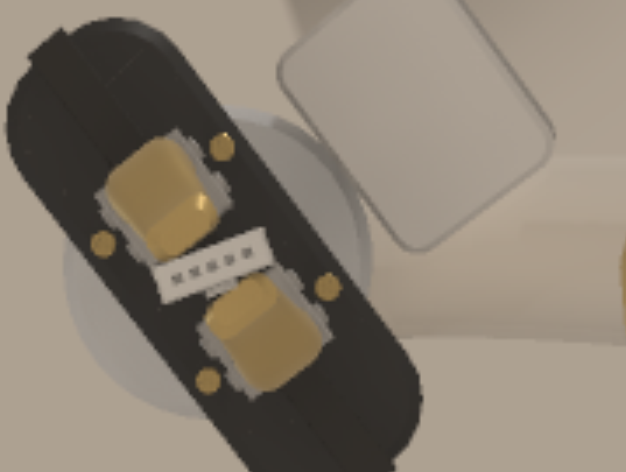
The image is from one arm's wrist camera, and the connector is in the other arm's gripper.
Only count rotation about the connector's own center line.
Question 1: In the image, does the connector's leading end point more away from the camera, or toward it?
toward
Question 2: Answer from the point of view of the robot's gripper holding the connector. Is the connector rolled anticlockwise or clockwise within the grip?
anticlockwise
